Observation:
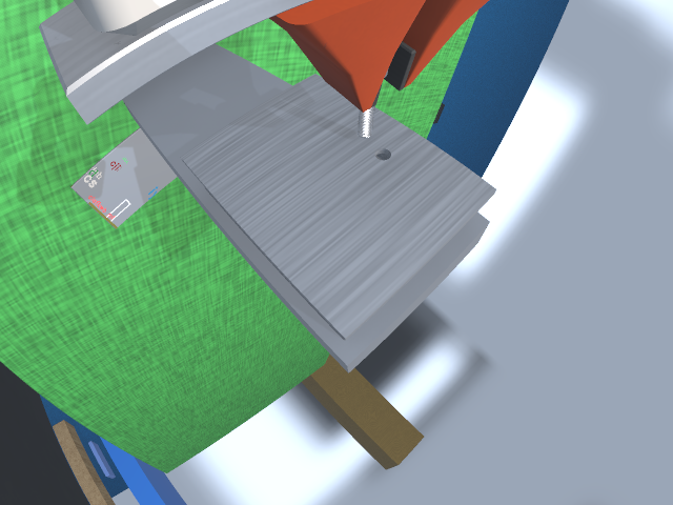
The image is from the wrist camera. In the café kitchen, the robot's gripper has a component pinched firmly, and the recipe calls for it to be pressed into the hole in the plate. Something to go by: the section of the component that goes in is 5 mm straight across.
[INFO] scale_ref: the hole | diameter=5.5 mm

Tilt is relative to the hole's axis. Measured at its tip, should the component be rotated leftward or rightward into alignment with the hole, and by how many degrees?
Rightward, 4°
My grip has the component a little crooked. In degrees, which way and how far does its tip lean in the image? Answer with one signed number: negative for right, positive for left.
4°
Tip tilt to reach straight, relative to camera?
6° toward the camera.
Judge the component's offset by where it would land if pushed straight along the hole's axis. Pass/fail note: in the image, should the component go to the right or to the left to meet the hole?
To the right
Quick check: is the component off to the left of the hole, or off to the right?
It's off to the left.
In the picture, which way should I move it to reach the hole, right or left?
right
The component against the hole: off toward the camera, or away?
away
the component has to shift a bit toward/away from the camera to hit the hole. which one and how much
toward, 5.9 mm
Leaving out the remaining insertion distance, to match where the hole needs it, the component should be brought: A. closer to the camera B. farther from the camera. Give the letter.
A
